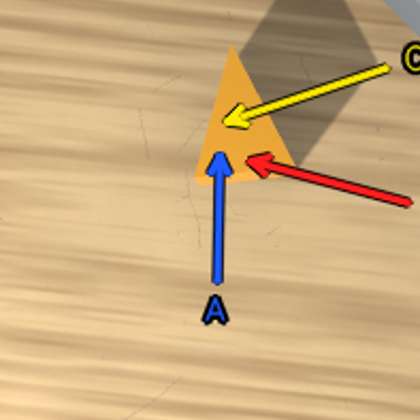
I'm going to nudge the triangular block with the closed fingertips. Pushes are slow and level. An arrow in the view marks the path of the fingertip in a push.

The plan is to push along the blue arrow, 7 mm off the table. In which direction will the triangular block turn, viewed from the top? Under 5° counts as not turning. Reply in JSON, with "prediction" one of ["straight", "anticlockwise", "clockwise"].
{"prediction": "clockwise"}

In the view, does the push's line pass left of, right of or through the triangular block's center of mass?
Left of it

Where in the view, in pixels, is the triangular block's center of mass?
[241, 135]

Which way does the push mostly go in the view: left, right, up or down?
up
